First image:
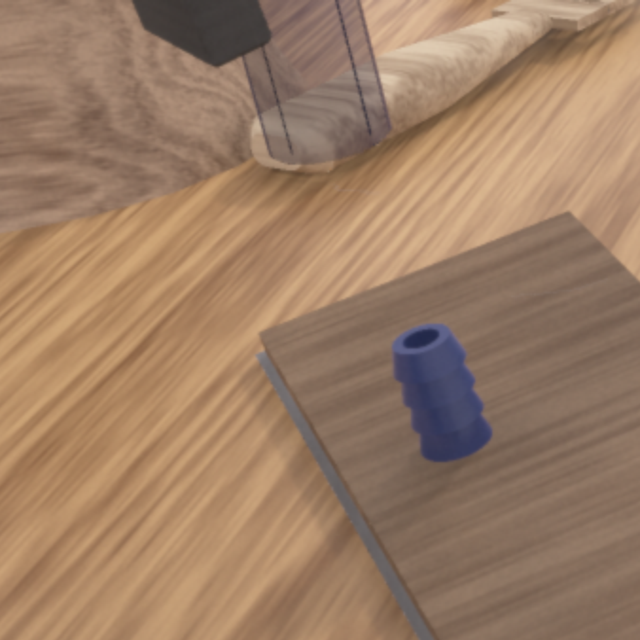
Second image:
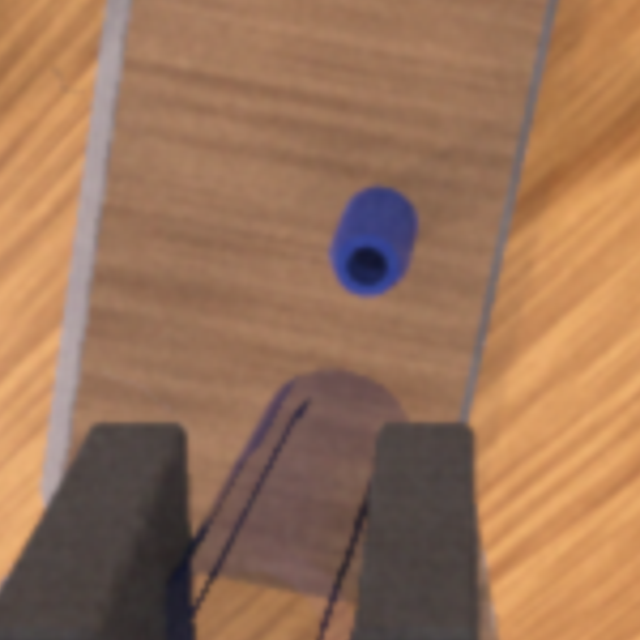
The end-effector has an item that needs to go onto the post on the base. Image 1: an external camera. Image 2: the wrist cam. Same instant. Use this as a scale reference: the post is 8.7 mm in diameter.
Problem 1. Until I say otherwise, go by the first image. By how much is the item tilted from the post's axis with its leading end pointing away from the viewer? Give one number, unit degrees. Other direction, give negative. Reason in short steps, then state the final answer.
If it were straight, the item would be seen about 70° from end-on
It's seen about 71° from end-on
Its rear end leans 71 - 70 = 1° away from the viewer, so its leading end points toward the viewer
Answer: -1
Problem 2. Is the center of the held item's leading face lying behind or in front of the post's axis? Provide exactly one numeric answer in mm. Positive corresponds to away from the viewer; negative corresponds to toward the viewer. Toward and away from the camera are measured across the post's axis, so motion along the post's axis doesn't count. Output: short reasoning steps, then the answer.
The first image: leading end at x=330, y=140, post at x=420, y=338
The second image: leading end at x=337, y=440, post at x=366, y=266
Let g be the gap along the axis, d the offset away from the first image's camera, and s the offset to the right in the first image
s ≈ -2.2 mm
In the first image it looks 23.6 mm out along the axis: 0.9 g + 0.43 d = 23.6
In the second image it looks 15.3 mm out along the axis: 0.37 g + 0.93 d - 0.03 s = 15.3
Solving: g = 22.7 mm, d = 7.3 mm
Answer: 7.3
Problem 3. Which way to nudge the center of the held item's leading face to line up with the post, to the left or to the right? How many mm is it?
2.2 mm right
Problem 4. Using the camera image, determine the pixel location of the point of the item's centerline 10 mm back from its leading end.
x=307, y=54
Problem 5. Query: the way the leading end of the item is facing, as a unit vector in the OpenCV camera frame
[0.16, 0.85, 0.51]
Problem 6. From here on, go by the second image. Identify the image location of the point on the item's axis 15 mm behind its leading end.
x=297, y=532
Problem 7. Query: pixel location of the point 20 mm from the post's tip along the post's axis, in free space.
x=343, y=345
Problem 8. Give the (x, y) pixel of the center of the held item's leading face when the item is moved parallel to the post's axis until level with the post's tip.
x=365, y=336
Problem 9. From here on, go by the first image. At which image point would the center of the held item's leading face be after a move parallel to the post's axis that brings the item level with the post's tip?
x=393, y=318
